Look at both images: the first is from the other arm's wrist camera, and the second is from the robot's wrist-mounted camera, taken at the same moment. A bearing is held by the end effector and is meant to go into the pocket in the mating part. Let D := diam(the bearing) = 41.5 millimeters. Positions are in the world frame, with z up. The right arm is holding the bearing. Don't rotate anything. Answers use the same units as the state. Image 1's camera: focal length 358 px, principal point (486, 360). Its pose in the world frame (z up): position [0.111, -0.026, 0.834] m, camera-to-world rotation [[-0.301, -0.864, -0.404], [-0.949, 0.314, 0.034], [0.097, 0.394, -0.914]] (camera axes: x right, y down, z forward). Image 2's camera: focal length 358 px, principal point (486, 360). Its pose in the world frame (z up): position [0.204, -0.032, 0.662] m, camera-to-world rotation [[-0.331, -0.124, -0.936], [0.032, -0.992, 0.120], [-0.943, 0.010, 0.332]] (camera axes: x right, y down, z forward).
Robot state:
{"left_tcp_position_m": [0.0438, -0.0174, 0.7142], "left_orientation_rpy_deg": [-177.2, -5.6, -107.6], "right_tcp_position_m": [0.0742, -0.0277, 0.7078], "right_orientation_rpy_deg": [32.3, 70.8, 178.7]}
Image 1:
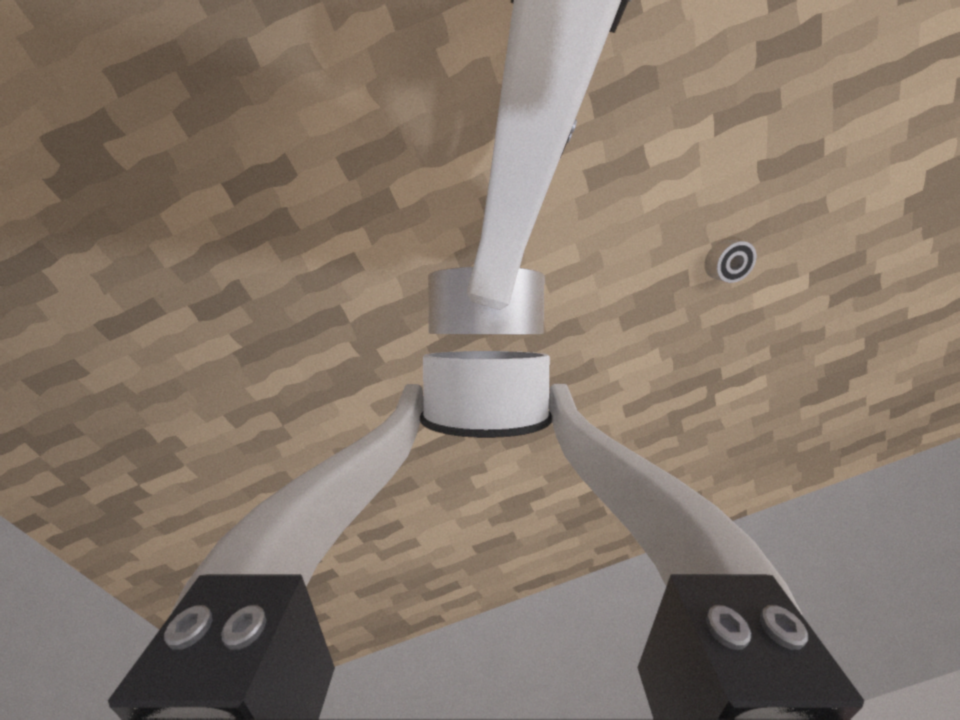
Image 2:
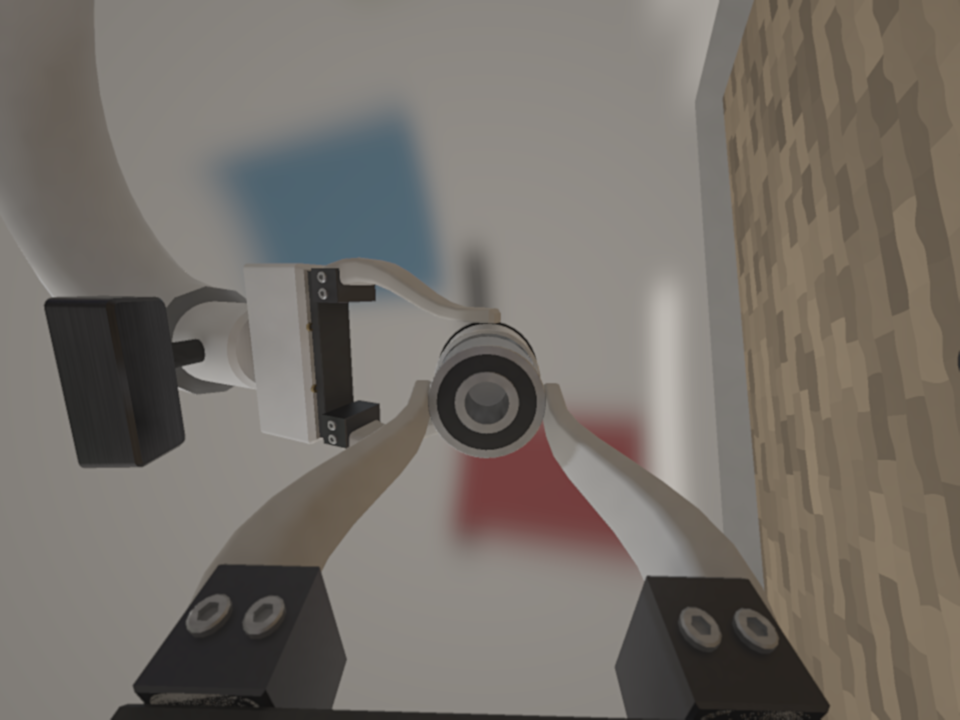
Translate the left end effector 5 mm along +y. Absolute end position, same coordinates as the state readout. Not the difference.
[0.0438, -0.0124, 0.7142]
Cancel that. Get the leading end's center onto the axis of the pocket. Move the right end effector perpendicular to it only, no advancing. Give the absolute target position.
[0.0742, -0.0277, 0.7078]
